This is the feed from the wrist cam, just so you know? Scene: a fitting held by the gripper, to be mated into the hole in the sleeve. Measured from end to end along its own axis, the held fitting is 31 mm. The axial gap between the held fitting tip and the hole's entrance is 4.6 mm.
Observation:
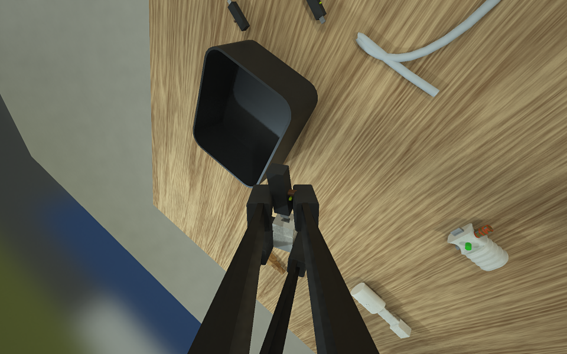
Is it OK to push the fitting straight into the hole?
Not yet. Swing the fitting's back end 6.9° right and 2.7° toward the camera, pivoting on its tip. Move the fitting 1 mm away from the camera. Then guide it straight in.
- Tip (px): x=285, y=216
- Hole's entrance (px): x=286, y=219
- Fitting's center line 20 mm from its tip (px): x=280, y=187
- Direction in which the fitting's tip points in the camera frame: [0.12, 0.75, 0.65]
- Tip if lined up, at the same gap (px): x=286, y=214
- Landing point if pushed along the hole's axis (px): x=285, y=221
